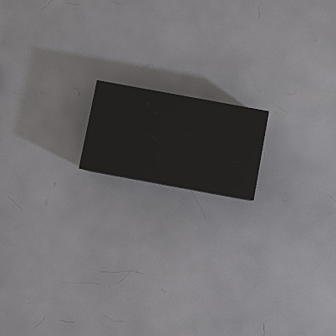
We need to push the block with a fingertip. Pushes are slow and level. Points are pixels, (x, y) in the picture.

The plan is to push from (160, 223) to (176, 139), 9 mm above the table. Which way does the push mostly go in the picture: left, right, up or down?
up

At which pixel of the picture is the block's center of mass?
(175, 142)

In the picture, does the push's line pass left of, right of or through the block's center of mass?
Through it

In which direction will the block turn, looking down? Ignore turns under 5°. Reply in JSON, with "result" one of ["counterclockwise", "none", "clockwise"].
{"result": "none"}
